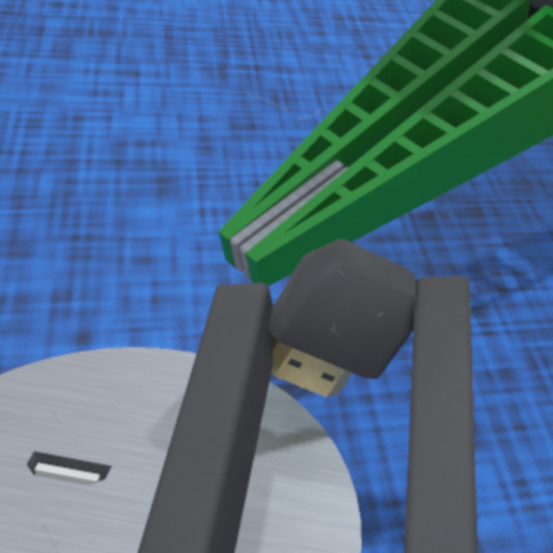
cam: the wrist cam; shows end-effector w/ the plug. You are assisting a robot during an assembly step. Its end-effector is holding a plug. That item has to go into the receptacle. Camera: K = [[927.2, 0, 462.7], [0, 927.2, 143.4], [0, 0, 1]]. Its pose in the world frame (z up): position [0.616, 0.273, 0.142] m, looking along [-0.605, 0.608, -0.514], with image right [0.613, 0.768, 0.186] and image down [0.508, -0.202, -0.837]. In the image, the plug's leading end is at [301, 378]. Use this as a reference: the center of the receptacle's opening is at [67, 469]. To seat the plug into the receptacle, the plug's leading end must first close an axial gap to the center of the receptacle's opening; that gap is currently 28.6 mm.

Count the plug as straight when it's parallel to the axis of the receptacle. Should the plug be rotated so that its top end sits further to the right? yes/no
no

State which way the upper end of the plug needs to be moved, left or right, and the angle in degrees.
Left, 21 degrees

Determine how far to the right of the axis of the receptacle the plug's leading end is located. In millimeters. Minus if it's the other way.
39

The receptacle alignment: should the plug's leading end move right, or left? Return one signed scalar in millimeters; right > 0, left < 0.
-39

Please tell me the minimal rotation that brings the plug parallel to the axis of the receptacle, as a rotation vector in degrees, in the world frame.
[19, -9, 0]

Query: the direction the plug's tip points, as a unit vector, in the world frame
[-0.15, -0.32, -0.93]

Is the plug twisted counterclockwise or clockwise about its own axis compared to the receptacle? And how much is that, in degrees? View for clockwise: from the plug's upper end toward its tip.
5° counterclockwise

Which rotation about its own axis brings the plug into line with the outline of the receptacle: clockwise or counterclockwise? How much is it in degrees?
5° clockwise

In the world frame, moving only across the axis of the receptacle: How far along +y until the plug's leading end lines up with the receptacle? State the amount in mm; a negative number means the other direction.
-32
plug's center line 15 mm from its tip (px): [342, 317]
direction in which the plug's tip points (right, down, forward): [-0.52, 0.77, 0.38]
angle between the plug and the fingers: 97°
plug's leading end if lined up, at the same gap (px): [61, 355]
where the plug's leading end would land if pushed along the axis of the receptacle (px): [286, 486]
